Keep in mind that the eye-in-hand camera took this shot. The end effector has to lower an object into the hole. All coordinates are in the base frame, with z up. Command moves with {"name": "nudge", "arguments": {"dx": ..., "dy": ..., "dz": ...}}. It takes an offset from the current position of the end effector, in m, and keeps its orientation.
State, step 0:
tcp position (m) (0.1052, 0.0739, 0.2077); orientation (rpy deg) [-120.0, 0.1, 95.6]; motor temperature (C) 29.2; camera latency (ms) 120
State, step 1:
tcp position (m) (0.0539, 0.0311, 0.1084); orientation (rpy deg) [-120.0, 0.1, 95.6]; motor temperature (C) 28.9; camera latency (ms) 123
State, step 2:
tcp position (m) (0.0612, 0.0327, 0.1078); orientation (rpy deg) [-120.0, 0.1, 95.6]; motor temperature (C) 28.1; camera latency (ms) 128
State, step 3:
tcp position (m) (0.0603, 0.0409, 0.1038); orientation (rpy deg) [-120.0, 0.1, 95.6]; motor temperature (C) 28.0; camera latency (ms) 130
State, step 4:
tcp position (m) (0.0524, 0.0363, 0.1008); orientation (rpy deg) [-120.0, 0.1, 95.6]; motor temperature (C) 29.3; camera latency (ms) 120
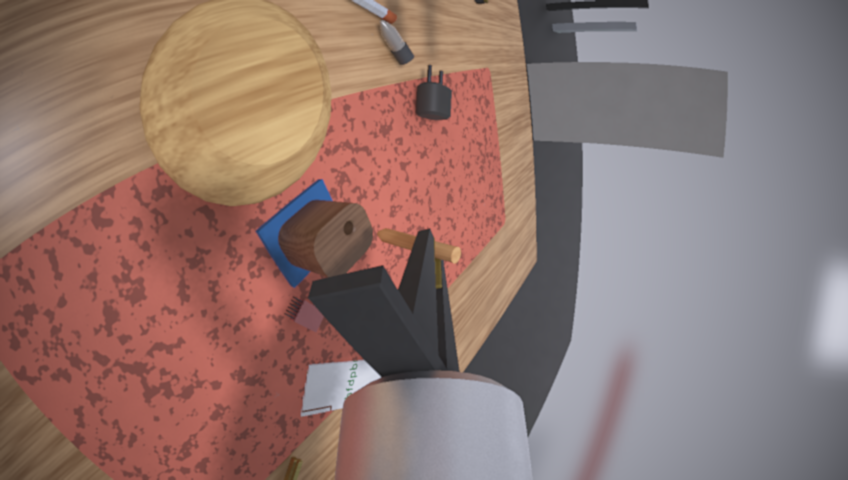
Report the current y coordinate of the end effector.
0.0363
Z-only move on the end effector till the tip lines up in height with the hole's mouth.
{"name": "nudge", "arguments": {"dx": 0.0000, "dy": 0.0000, "dz": -0.0229}}
